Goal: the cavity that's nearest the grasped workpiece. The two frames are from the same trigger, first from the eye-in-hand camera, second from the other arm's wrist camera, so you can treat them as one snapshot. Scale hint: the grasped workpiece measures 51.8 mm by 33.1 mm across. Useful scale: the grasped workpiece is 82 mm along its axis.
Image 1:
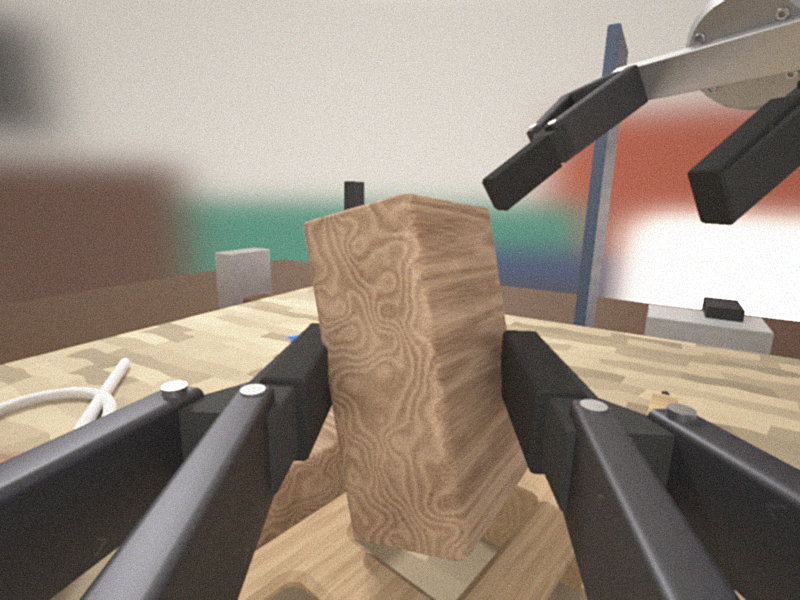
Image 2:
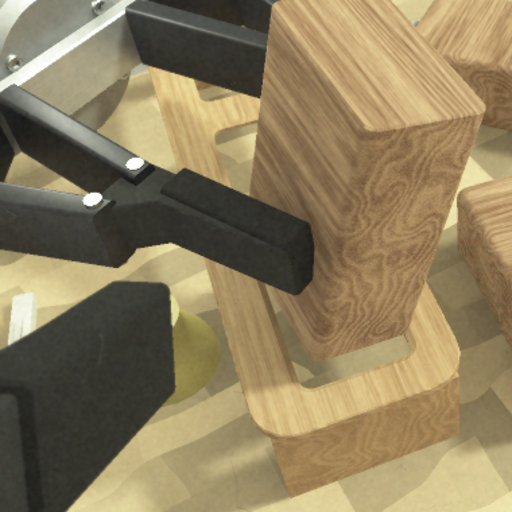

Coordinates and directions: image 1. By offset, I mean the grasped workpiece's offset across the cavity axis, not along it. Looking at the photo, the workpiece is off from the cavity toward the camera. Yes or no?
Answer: Yes
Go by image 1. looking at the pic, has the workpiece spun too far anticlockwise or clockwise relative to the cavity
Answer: anticlockwise
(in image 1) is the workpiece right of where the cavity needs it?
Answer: no
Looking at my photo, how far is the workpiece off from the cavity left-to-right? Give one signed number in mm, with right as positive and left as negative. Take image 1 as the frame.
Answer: -1.3 mm
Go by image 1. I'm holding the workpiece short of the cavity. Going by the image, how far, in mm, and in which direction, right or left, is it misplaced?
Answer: 1.3 mm, left
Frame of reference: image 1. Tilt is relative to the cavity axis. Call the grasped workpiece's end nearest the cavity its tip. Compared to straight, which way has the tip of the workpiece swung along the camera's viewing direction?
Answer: Toward the camera
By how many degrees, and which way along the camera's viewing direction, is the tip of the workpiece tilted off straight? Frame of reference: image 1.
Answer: 10° toward the camera
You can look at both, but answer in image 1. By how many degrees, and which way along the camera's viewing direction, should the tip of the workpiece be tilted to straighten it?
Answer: 10° away from the camera
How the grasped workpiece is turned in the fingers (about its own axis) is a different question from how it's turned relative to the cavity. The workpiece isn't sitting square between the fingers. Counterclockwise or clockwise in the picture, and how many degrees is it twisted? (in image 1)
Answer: Clockwise, 29°
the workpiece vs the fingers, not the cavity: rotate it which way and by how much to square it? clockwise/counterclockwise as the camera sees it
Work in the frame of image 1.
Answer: counterclockwise, 29°
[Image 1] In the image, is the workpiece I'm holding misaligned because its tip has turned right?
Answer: Yes
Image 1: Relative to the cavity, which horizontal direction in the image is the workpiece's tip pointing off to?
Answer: Right
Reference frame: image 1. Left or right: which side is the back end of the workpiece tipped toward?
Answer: Left
